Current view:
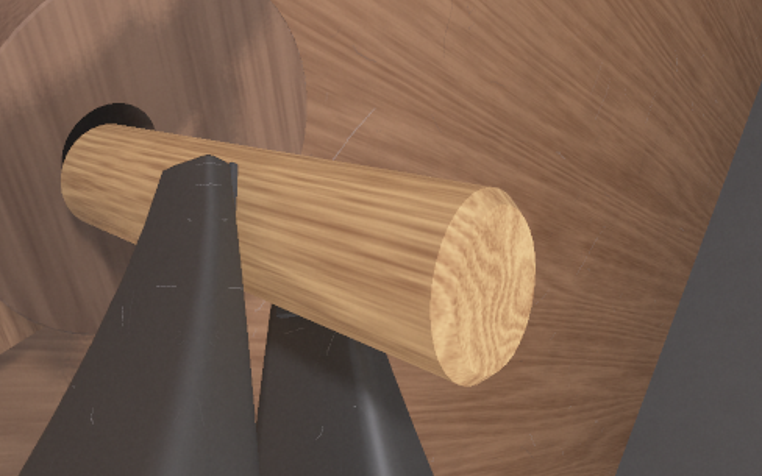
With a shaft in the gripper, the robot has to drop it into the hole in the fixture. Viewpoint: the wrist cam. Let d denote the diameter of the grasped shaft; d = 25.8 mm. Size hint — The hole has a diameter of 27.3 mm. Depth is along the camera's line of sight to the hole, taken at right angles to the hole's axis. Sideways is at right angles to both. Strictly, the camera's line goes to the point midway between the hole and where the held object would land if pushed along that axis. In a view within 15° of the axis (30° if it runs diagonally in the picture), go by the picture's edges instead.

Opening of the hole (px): (111,152)
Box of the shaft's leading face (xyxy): [64, 131, 141, 215]
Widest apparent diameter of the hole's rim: 106 px
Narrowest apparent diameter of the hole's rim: 86 px
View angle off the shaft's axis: 30.1 degrees
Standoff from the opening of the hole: 3.5 mm
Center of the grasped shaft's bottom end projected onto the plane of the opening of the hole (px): (99,168)
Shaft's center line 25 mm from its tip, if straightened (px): (151,212)
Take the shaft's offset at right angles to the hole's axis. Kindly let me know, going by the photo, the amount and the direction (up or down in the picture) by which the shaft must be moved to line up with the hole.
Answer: Up, 5.2 mm
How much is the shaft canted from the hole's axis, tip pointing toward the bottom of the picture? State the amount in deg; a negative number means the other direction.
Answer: 11.2
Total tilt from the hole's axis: 12.3 degrees
